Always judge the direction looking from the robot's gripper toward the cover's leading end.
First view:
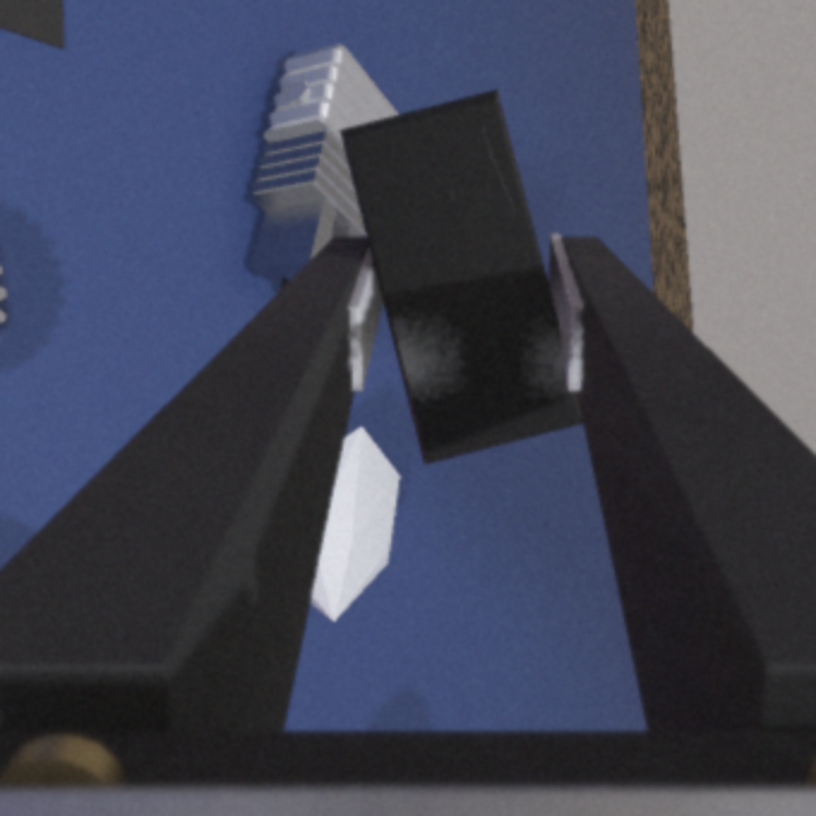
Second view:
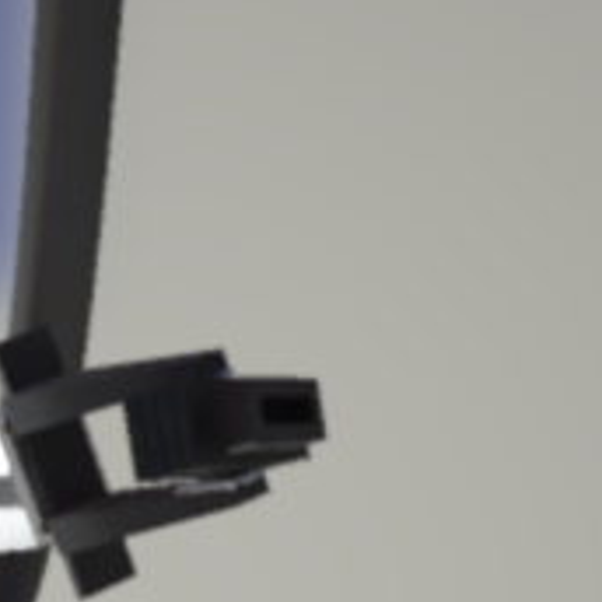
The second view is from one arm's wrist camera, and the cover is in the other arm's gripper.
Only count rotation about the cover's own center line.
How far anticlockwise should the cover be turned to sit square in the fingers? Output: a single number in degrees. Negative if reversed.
-15
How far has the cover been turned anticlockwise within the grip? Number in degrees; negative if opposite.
+15
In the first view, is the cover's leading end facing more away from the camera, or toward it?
Away
